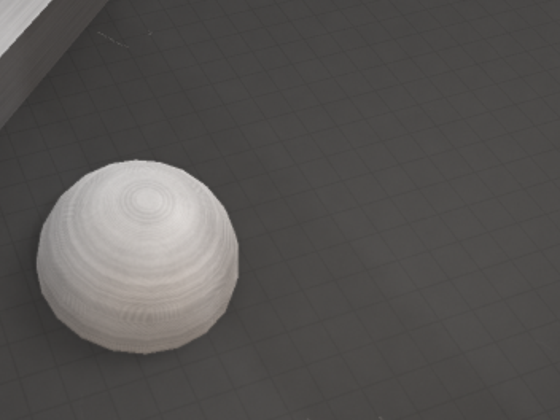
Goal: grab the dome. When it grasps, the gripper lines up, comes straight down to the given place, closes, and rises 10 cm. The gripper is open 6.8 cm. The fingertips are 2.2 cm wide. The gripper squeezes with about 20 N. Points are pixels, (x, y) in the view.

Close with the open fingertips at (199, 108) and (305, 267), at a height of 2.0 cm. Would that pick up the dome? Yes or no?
No
